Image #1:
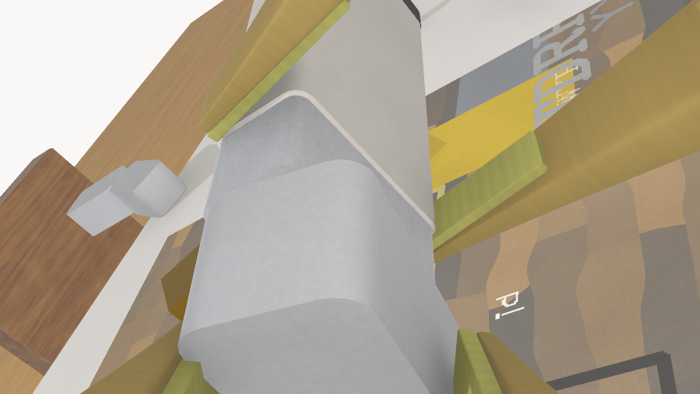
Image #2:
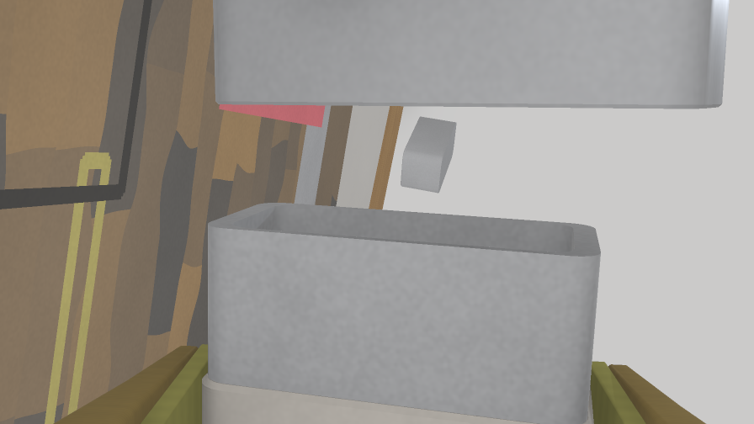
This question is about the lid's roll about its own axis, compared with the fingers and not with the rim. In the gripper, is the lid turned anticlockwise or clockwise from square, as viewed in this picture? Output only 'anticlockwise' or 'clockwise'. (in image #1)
anticlockwise

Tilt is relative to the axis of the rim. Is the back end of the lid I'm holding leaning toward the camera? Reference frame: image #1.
No.

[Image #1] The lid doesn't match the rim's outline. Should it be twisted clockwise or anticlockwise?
anticlockwise

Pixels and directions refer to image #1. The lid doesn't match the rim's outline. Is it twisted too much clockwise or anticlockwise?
clockwise

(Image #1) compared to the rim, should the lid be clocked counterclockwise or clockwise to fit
counterclockwise

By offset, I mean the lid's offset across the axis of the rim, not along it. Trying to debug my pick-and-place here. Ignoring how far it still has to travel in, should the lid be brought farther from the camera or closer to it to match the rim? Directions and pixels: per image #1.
Farther

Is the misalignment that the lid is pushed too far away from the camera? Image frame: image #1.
No

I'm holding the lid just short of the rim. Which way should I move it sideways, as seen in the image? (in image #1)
Left.

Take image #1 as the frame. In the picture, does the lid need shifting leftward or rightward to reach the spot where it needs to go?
It needs shifting leftward.
